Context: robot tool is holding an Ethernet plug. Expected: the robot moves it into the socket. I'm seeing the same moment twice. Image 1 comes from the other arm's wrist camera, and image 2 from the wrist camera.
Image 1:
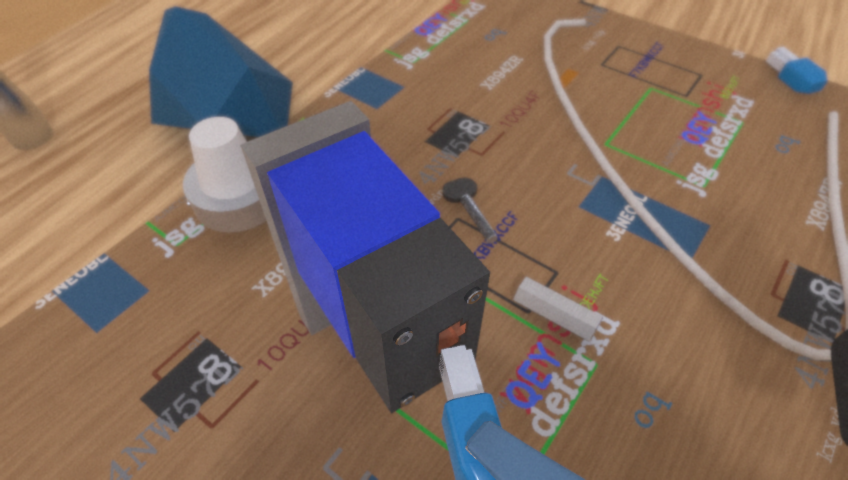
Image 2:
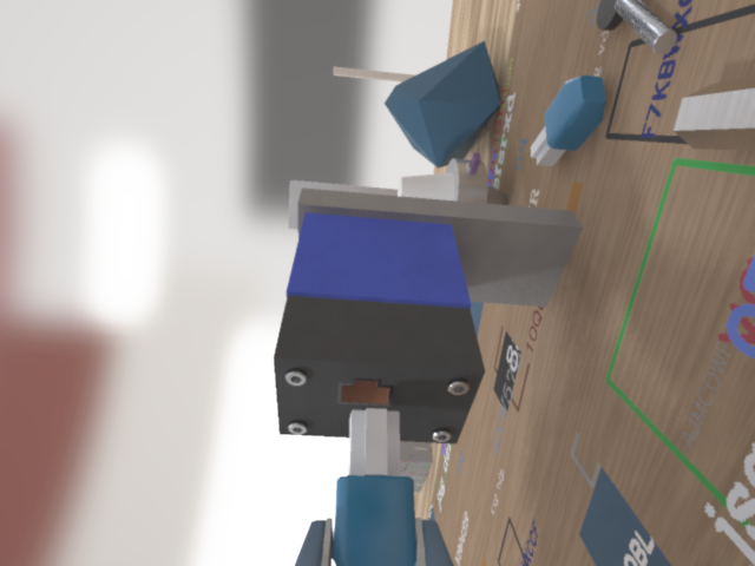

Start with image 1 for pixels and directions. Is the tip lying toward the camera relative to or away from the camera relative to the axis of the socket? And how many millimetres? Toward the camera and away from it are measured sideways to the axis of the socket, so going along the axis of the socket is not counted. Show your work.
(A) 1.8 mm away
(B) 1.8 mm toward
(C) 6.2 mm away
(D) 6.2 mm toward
Image 1: tip at (451, 355), socket at (449, 337)
Image 2: tip at (374, 413), socket at (365, 394)
Let g be the gap along the axis, d the offset away from image 1's camera, and s the offset to the right in image 1
s ≈ -2.6 mm
In image 1 it looks 4.4 mm out along the axis: 0.93 g + 0.37 d = 4.4
In image 2 it looks 2.4 mm across the axis (right is positive): 0.97 d - 0.25 s = 2.4
Solving: g = 4.0 mm, d = 1.8 mm
=> A
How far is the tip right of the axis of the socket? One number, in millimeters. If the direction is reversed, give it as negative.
-2.6
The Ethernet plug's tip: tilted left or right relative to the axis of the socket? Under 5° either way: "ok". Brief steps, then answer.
Tip at (451, 355)
30 mm back along its center line: (481, 464)
If it were straight, that would be at (520, 446)
The difference has a component of 42.3 px left
At about 4.01 px/mm, that's 42.3 / 4.01 = 10.5 mm
Its back end leans asin(10.5 / 30) = 20° that way, so its tip points right
=> right
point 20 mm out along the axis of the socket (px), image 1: (493, 394)
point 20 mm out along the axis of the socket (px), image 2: (363, 470)
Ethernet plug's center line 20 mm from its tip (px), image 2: (373, 502)
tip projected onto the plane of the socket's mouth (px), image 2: (374, 399)
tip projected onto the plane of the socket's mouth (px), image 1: (443, 345)
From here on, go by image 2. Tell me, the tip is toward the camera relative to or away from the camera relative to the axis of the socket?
away
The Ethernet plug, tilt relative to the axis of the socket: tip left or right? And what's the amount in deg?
0°
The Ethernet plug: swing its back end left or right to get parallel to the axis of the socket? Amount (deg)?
0°
